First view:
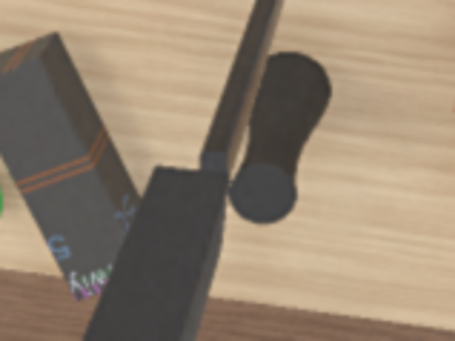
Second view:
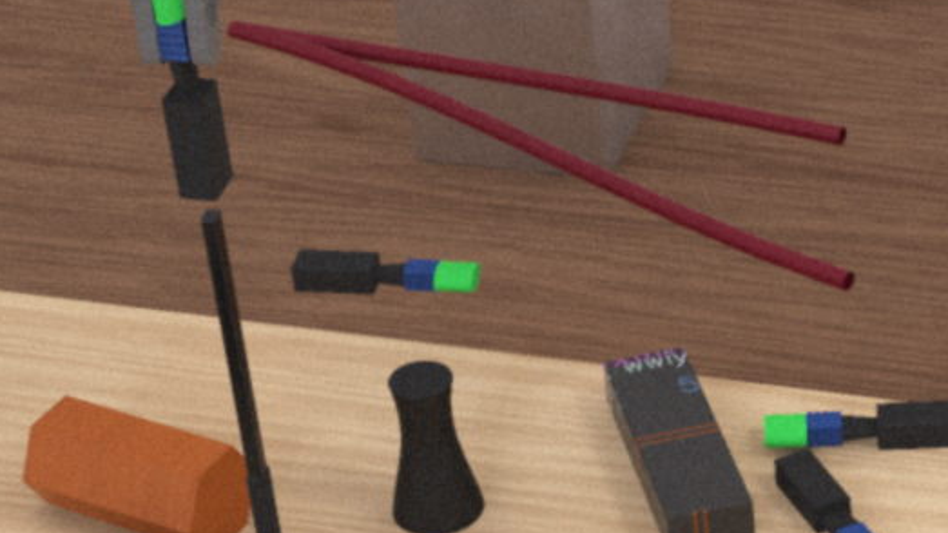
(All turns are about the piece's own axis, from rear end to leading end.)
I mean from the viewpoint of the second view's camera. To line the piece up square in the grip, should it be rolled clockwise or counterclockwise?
counterclockwise
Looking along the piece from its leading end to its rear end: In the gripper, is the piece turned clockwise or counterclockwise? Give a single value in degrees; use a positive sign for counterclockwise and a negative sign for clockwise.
8.1
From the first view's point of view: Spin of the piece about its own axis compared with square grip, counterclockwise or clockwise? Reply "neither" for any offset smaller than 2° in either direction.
clockwise
